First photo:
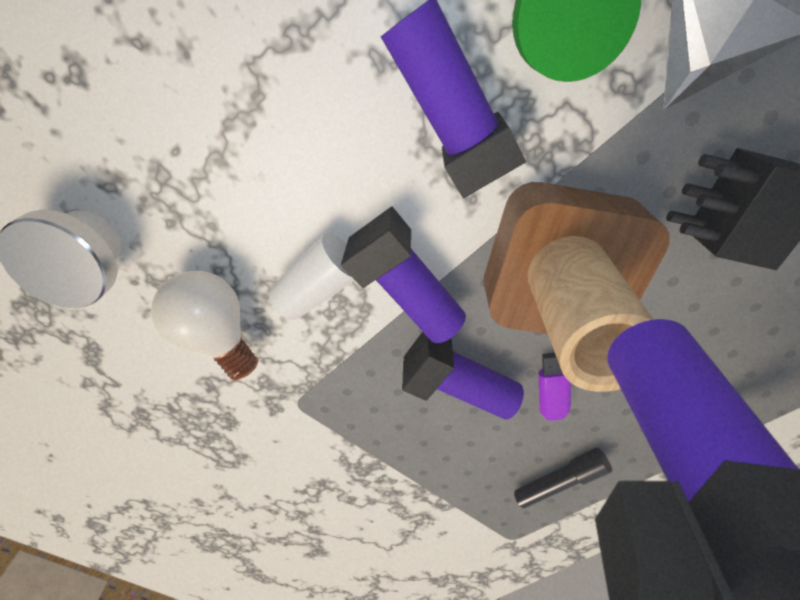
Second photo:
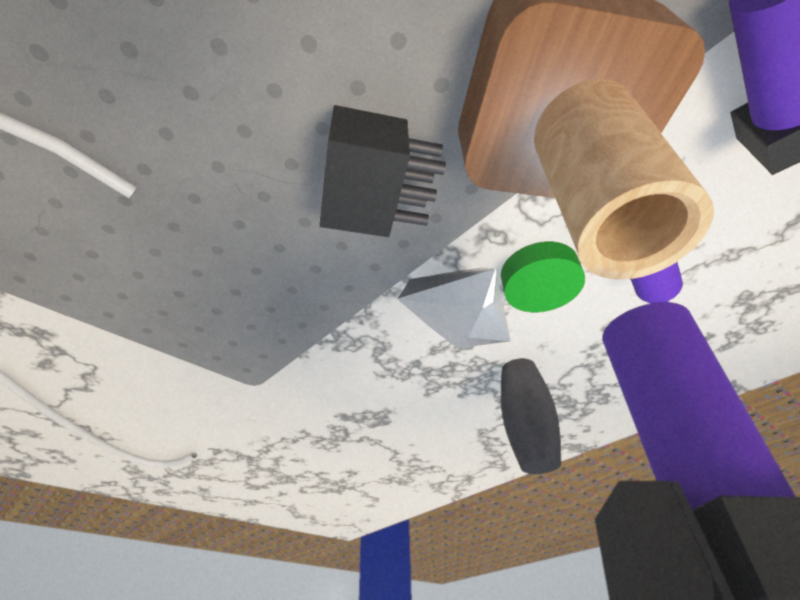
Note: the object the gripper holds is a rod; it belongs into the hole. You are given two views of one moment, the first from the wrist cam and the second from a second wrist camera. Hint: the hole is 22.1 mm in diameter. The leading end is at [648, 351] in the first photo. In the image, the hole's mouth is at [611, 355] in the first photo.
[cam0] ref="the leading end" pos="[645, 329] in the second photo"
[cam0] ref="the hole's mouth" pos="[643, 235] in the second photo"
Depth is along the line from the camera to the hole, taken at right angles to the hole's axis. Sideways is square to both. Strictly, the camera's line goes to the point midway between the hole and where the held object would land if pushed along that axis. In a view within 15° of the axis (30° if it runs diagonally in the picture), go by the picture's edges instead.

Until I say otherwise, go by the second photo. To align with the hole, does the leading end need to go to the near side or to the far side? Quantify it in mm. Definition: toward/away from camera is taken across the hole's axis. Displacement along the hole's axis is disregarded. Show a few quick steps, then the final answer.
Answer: The second photo: leading end at [645, 329], hole at [643, 235]
The first photo: leading end at [648, 351], hole at [611, 355]
Let g be the gap along the axis, d the offset away from the second photo's camera, and s the offset to the right in the second photo
s ≈ -9.4 mm
In the second photo it looks 21.5 mm out along the axis: 0.75 g + 0.66 d + 0.03 s = 21.5
In the first photo it looks 2.8 mm out along the axis: 0.71 g - 0.71 d + 0.04 s = 2.8
Solving: g = 17.5 mm, d = 13.1 mm
Answer: near side, 13.1 mm

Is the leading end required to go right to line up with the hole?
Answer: yes

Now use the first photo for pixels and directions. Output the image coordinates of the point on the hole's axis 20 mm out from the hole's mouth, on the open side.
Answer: [636, 401]

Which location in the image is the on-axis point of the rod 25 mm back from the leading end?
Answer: [695, 424]

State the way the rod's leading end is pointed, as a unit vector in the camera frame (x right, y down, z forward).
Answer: [0.03, -0.56, 0.83]

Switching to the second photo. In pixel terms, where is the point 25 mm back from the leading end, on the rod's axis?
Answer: [688, 419]

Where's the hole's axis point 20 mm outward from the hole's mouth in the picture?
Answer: [676, 293]

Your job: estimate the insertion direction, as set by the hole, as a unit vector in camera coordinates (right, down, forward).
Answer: [-0.03, -0.75, 0.66]

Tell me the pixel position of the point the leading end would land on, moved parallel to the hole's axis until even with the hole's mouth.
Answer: [622, 279]

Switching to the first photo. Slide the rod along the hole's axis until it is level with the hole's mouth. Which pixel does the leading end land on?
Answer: [624, 313]
